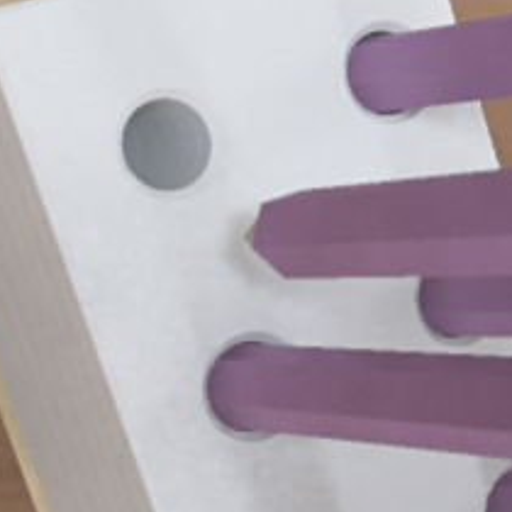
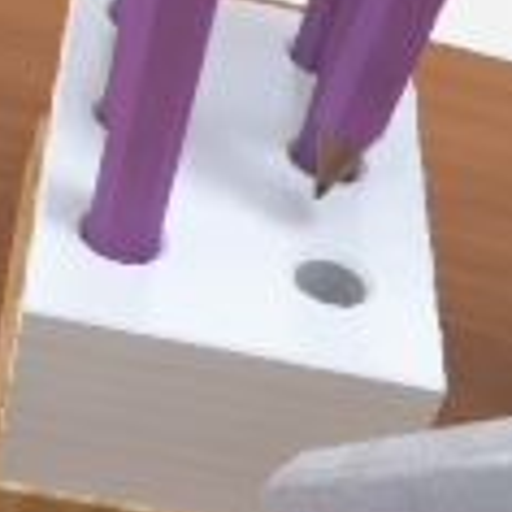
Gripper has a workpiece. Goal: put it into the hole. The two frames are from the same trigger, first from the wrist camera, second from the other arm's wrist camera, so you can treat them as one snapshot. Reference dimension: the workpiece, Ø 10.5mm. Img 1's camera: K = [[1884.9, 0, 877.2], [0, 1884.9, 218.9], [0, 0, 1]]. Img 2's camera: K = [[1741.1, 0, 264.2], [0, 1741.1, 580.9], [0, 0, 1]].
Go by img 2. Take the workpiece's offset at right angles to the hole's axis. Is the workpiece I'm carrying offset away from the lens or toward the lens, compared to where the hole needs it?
It's offset away from the lens.

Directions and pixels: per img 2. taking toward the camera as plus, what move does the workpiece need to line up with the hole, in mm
+11.9 mm

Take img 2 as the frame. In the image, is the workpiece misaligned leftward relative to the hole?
Yes

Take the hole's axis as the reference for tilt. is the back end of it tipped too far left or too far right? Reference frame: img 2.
right

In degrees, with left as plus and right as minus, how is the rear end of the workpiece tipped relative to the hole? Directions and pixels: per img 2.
-5°

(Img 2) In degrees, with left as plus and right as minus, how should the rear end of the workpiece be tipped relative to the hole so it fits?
+5°
